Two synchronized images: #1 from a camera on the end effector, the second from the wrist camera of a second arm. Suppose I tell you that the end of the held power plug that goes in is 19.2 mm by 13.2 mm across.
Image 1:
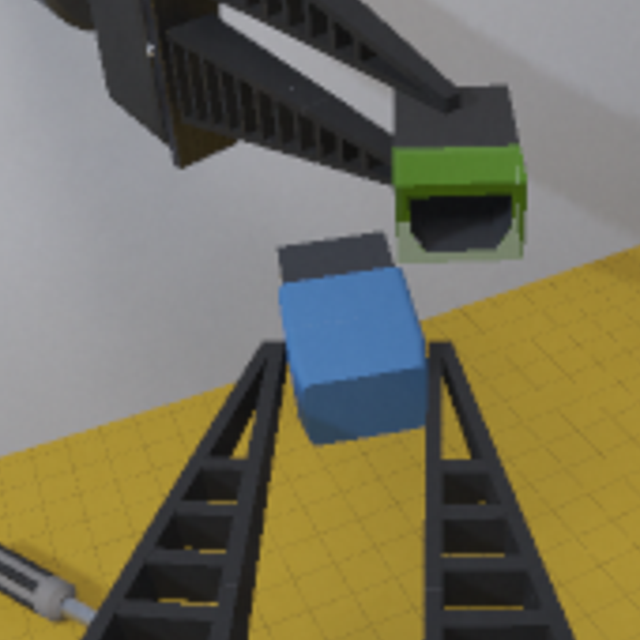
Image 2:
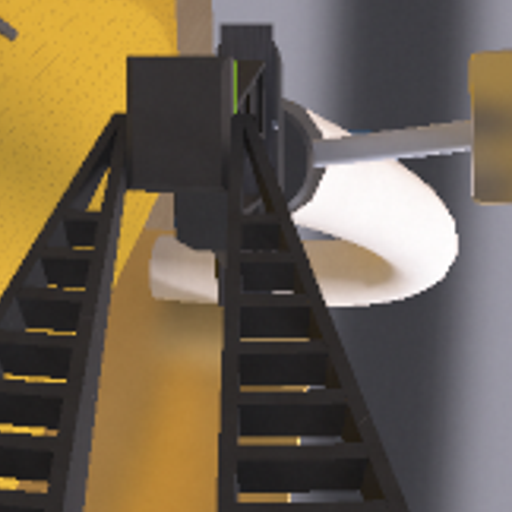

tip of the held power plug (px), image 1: (333,266)
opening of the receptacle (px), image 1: (460,224)
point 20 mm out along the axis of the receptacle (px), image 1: (467,293)
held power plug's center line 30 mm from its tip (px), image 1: (361,385)
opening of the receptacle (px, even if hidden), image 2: (193,118)
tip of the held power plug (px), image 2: (201,215)
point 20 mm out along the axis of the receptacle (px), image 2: (200,115)
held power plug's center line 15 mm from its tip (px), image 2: (205,196)
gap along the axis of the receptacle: 13 mm
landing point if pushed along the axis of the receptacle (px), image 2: (198,223)
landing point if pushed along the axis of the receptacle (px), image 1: (336,224)
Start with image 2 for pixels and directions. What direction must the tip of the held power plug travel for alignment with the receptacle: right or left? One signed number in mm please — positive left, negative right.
1
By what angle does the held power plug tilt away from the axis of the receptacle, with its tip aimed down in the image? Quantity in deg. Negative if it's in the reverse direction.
11
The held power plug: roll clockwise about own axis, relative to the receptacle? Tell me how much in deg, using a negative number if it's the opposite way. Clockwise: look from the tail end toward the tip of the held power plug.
0
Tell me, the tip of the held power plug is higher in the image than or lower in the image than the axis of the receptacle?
lower
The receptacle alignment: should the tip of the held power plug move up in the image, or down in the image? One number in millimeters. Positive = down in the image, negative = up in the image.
-24
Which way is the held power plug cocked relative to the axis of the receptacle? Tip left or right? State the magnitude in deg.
0°
